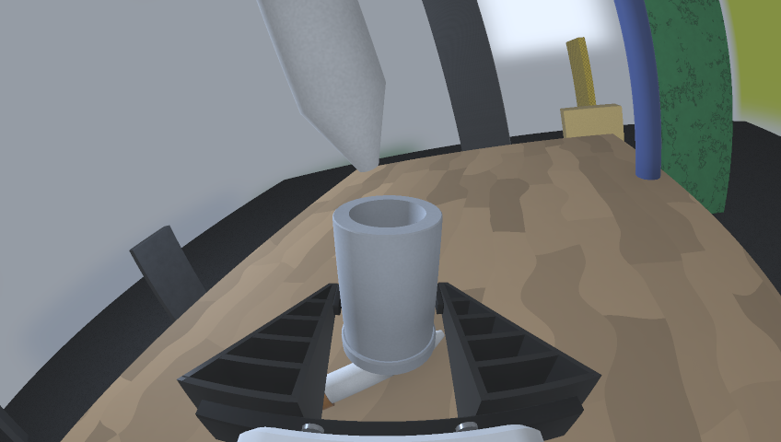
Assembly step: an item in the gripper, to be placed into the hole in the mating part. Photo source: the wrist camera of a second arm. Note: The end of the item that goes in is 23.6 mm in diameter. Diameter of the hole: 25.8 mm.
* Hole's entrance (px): (387, 211)
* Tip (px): (368, 167)
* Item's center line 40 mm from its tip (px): (318, 30)
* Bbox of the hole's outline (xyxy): [348, 199, 426, 227]
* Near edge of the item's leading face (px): (368, 171)
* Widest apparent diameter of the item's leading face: 21 px
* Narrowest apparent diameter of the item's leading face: 7 px
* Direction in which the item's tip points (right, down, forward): [0.30, 0.81, 0.51]
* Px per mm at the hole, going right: 3.0
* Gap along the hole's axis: 17.6 mm
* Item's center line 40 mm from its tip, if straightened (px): (366, 24)
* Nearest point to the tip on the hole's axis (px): (387, 159)
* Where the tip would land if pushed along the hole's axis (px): (370, 225)

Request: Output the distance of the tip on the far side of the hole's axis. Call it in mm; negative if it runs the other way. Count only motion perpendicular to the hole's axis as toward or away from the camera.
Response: -10.7

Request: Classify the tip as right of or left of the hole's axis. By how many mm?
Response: Left, 5.5 mm

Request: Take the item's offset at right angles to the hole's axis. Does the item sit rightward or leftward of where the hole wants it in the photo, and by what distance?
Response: Leftward, 5.5 mm

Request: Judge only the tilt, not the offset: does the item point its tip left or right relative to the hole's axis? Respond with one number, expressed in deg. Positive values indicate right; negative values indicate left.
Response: 17

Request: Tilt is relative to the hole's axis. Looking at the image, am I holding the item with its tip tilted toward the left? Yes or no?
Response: No

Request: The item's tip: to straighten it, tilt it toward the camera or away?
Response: Toward, by 8°.

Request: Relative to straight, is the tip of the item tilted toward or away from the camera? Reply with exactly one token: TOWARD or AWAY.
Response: AWAY
